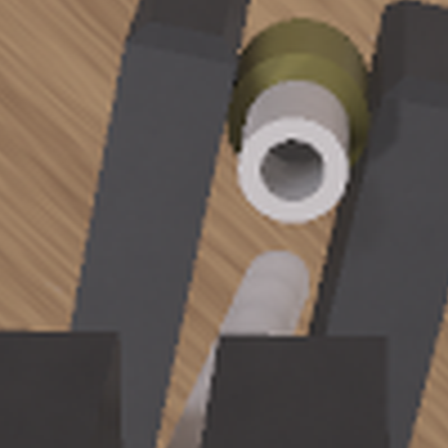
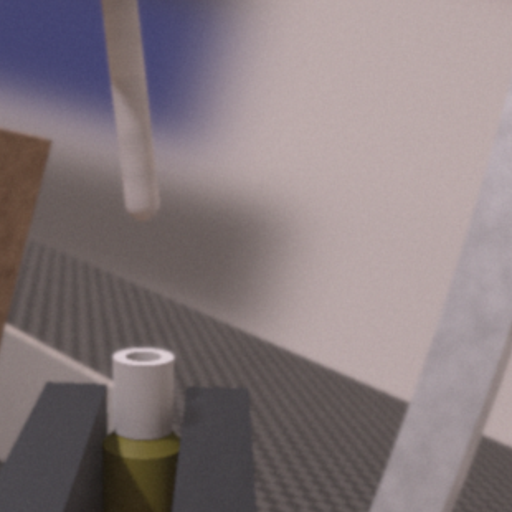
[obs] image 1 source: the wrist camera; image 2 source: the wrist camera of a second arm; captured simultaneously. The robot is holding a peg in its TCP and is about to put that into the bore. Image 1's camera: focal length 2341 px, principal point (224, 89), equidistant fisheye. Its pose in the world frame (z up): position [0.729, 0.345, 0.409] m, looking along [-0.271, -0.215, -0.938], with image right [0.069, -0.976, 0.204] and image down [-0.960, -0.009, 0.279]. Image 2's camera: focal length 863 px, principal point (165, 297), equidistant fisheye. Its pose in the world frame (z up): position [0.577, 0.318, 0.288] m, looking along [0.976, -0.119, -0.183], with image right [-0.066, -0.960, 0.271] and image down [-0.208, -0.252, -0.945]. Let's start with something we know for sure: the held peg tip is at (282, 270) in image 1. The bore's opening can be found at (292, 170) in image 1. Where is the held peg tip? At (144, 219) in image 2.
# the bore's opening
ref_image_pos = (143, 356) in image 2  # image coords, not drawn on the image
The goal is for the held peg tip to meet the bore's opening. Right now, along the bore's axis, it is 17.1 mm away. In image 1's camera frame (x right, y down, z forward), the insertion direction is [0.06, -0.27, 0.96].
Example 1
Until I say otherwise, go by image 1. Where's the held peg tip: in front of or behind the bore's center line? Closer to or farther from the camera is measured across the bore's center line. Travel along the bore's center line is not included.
Behind
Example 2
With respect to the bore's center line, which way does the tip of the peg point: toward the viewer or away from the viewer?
Toward
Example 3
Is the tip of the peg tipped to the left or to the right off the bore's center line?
Right
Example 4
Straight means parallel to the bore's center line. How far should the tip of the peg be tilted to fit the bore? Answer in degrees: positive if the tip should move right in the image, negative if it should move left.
-7.1°
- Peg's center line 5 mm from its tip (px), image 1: (269, 302)
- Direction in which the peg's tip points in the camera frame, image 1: [0.18, -0.31, 0.93]
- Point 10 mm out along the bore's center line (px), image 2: (144, 277)
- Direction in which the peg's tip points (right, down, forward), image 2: [0.11, 0.96, 0.28]
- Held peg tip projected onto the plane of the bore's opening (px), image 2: (143, 358)
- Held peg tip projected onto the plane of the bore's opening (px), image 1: (291, 184)
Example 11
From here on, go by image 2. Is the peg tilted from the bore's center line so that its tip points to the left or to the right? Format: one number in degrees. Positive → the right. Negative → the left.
7.0
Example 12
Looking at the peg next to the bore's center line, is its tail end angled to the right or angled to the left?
Left
